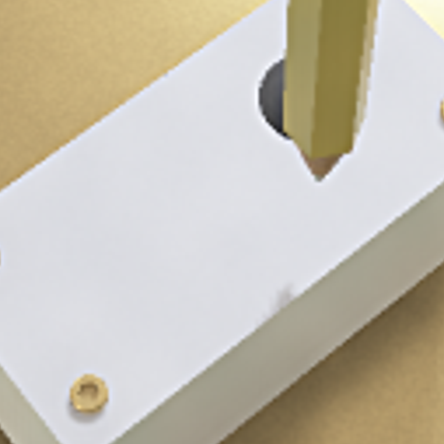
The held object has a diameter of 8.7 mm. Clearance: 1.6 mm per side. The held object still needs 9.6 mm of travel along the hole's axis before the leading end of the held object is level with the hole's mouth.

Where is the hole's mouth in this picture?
[308, 97]
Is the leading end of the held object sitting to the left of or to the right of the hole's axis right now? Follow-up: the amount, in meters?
0.003 m right
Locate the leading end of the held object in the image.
[319, 178]
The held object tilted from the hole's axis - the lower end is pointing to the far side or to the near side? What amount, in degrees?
0°
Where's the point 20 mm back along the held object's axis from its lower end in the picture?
[326, 94]
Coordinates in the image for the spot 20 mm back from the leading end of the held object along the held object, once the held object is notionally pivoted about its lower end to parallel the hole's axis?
[332, 96]
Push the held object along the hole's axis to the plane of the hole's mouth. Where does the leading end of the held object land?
[313, 213]
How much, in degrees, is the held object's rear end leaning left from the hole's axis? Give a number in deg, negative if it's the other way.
+2
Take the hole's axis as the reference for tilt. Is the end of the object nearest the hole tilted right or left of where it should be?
right
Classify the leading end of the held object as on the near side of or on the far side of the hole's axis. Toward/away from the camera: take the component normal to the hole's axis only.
Near side
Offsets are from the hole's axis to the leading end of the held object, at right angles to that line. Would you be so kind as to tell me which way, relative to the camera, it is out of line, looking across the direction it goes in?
Toward the camera
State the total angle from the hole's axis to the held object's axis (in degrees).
2
